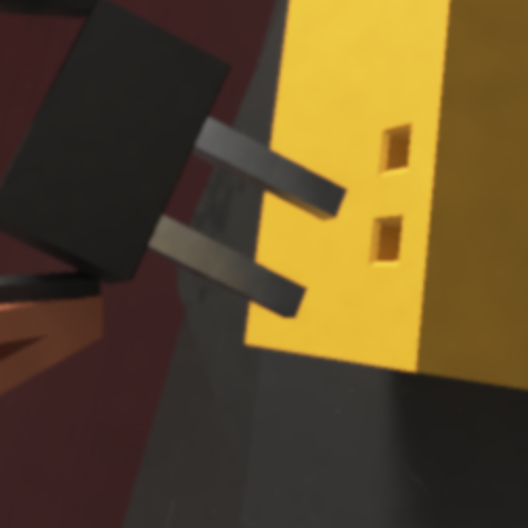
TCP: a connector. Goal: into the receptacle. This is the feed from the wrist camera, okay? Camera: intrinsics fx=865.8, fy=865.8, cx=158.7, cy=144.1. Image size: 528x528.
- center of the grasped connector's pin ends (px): [315, 253]
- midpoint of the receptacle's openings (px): [389, 195]
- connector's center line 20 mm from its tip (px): [156, 172]
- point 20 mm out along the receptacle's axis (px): [252, 162]
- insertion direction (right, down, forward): [0.92, 0.21, 0.33]

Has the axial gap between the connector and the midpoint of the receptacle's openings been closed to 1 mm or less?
no
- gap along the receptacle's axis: 15.3 mm
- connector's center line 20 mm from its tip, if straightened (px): [149, 220]
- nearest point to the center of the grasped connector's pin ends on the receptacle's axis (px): [286, 170]

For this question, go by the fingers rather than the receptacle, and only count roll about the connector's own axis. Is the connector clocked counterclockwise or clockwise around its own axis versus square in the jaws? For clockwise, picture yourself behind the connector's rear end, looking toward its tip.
counterclockwise

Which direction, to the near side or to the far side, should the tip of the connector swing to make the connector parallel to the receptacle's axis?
far side

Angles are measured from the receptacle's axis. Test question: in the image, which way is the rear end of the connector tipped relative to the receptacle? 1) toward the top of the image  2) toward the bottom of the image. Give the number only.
1

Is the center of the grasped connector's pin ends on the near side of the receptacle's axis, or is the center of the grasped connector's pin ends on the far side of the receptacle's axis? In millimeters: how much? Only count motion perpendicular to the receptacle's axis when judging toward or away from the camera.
10.9 mm to the near side

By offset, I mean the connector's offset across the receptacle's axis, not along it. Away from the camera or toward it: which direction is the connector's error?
Toward the camera.
